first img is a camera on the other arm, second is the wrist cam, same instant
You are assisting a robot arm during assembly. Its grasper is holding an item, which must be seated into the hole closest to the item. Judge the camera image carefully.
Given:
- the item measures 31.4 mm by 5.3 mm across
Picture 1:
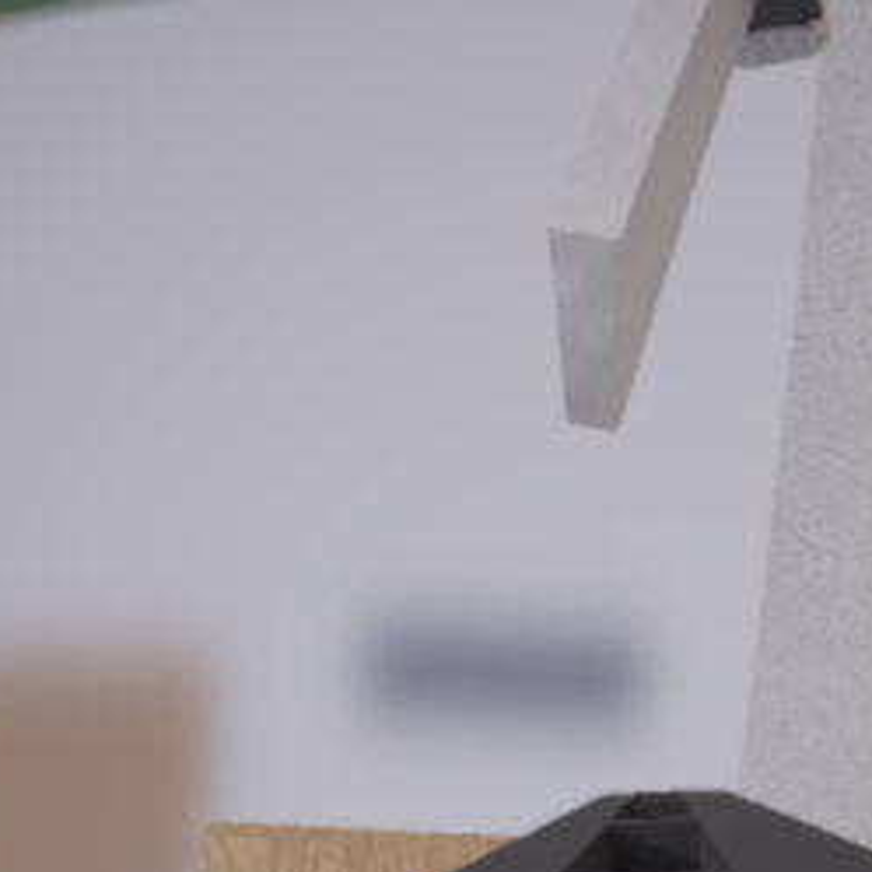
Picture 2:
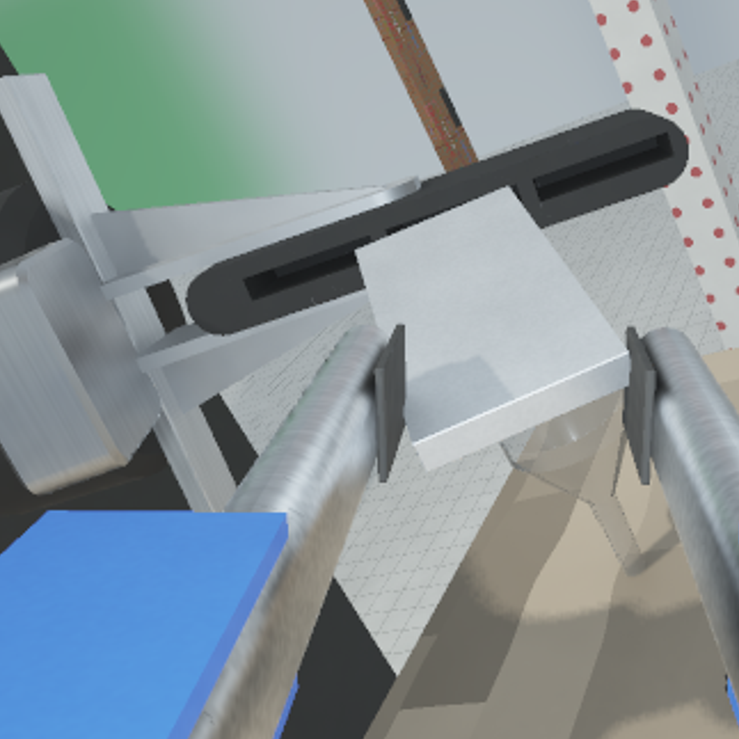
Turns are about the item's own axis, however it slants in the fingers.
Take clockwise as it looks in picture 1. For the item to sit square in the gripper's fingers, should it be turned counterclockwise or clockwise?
Counterclockwise

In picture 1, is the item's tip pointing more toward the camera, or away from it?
Toward
